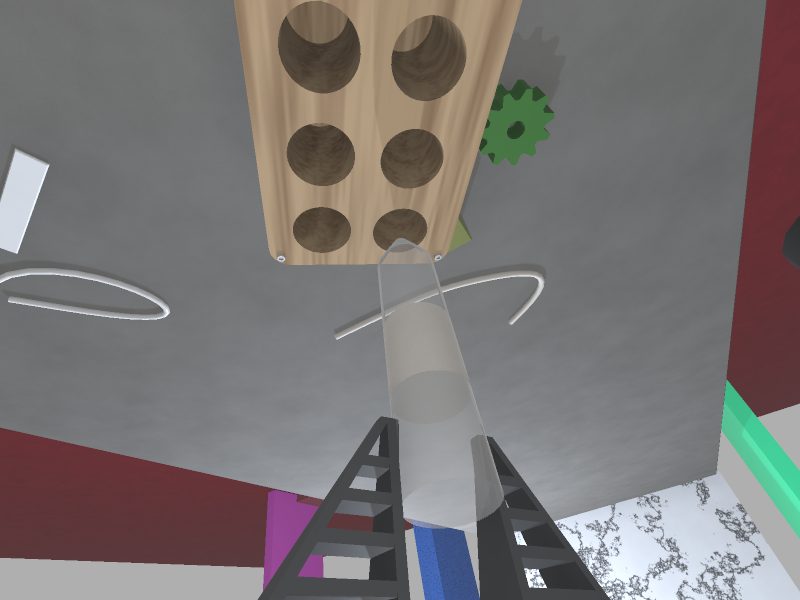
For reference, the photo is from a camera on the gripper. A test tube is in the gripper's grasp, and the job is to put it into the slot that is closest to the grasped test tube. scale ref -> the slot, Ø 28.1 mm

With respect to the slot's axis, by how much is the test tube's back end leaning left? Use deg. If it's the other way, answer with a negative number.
1

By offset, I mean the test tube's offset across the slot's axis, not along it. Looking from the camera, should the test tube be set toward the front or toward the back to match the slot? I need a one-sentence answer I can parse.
It should be set toward the front.

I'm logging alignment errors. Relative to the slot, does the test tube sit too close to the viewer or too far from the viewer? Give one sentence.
It sits too far from the viewer.

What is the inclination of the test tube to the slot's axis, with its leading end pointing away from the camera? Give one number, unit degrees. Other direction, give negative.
11

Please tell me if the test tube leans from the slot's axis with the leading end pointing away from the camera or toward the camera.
Away

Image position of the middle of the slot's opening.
[400, 231]

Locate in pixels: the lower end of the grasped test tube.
[400, 243]

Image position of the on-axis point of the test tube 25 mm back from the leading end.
[406, 270]

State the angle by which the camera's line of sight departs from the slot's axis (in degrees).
40

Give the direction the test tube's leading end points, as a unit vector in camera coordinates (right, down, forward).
[-0.09, -0.61, 0.79]

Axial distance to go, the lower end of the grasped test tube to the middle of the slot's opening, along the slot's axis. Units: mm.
7.0 mm

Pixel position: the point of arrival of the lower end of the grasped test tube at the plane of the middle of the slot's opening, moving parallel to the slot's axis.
[398, 234]
